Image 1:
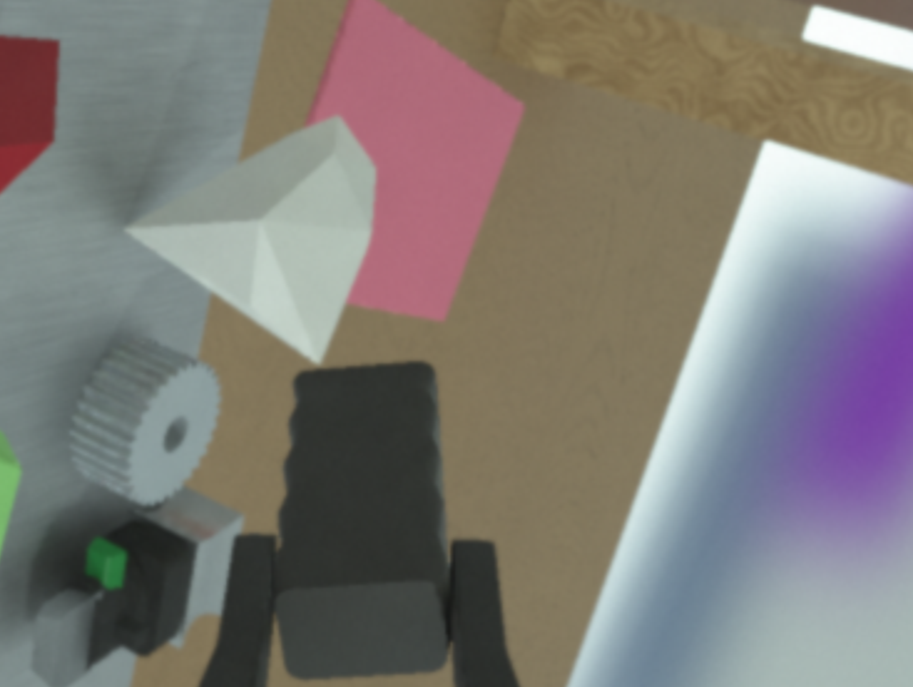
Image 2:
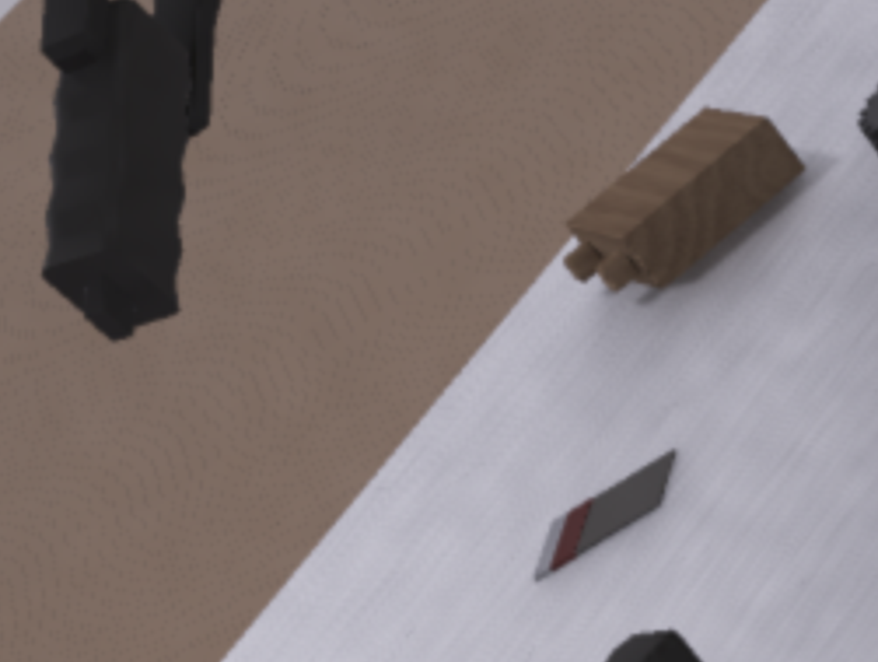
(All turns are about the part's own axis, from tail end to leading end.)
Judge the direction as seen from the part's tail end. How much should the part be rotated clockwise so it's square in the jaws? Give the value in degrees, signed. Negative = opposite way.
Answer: 7
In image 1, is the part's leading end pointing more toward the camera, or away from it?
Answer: Away
